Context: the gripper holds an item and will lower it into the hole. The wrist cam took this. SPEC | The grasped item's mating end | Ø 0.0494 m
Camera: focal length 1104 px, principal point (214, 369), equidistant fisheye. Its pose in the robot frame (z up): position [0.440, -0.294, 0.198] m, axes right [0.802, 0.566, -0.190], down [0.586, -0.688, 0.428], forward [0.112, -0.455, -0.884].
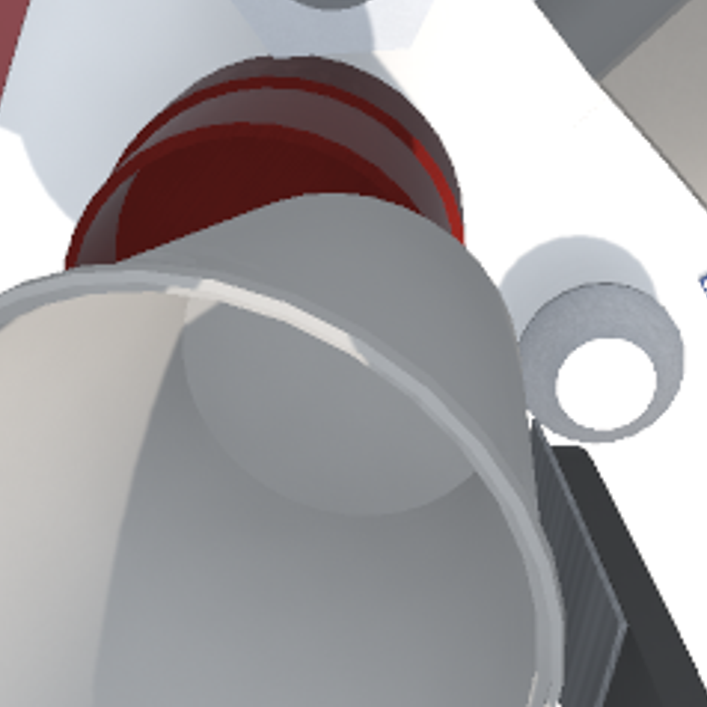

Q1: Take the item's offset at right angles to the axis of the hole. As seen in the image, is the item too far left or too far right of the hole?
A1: Too far right

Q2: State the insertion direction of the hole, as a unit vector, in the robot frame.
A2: [0.00, 0.00, -1.00]

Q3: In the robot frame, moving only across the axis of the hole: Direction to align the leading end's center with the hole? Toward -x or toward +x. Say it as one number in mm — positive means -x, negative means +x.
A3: 12.3

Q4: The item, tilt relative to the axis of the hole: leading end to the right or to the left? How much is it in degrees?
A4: Right, 9°
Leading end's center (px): (343, 365)
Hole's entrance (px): (253, 320)
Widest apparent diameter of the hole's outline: 374 px
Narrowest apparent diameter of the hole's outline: 338 px
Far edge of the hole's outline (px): (210, 473)
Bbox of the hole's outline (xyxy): [73, 136, 442, 482]
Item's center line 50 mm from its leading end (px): (222, 563)
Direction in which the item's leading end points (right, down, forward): [0.34, -0.40, 0.85]
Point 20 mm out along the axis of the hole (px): (229, 379)
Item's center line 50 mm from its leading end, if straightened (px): (299, 578)
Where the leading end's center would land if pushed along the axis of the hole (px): (350, 332)
